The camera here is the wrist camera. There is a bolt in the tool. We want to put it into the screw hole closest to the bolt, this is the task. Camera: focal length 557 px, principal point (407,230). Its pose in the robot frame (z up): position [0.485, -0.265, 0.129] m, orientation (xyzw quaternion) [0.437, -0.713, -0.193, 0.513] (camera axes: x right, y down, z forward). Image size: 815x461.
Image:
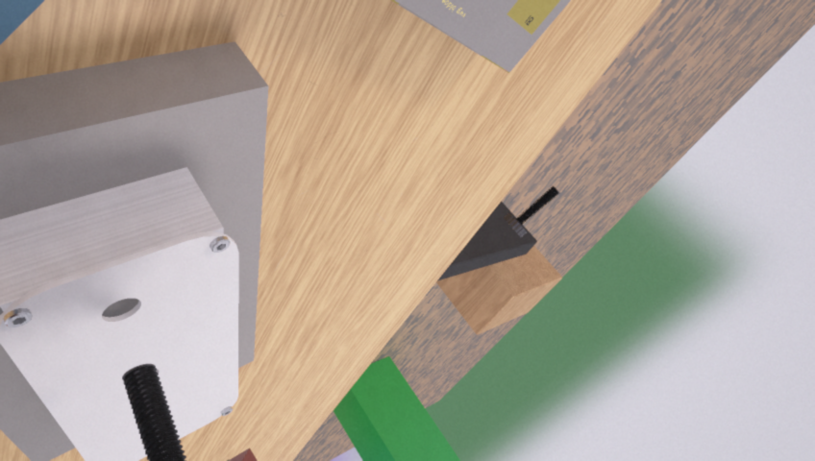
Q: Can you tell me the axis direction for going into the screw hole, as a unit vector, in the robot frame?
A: [0.00, 0.00, -1.00]
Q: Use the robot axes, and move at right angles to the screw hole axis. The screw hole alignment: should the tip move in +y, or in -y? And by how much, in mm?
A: -y, 2.8 mm
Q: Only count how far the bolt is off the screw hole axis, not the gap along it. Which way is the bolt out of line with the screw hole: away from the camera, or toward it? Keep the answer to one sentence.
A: It is out of line away from the camera.
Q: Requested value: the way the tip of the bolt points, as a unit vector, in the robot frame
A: [0.01, -0.10, -0.99]
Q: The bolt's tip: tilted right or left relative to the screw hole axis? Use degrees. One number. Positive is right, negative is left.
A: 5
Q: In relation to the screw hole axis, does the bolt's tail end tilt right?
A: No
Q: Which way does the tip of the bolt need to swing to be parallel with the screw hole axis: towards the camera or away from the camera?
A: Away
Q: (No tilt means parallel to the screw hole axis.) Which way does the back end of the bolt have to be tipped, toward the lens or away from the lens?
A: Toward the lens
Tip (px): (138,371)
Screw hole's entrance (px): (121,310)
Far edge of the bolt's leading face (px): (141,376)
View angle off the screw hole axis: 59°
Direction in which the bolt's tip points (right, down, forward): [-0.48, -0.78, 0.40]
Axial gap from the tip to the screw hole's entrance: 16.9 mm
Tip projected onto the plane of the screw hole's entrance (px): (114,317)
